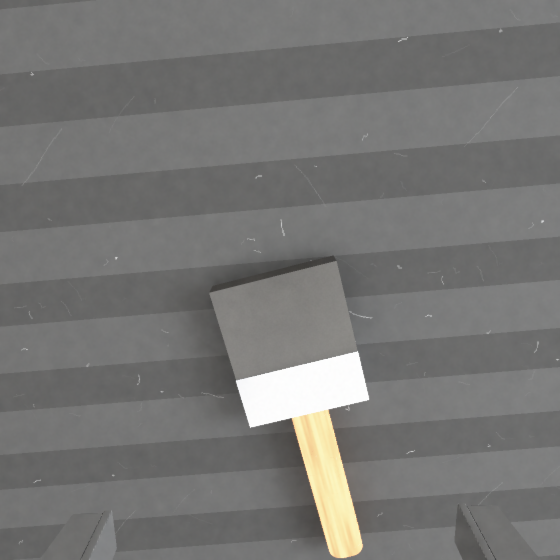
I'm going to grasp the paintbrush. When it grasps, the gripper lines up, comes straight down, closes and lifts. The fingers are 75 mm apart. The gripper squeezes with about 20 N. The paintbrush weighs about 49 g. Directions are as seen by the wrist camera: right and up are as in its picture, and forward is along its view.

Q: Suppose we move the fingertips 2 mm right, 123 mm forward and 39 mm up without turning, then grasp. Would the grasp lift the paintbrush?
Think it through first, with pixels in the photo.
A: Open fingertips: (207, 313) and (365, 310)
Their height above the table: 6 mm
Way in: clear.
The fingers overlap it by 6 mm from their tips.
Width at the pads: 62 mm
Once gripped, the pads press on it about 10° from head-on.
Weight: about 49 g
Center of mass: (304, 391), 43 mm horizontally from the middle of where it's gripped
The pads can hold that.
Answer: Yes.
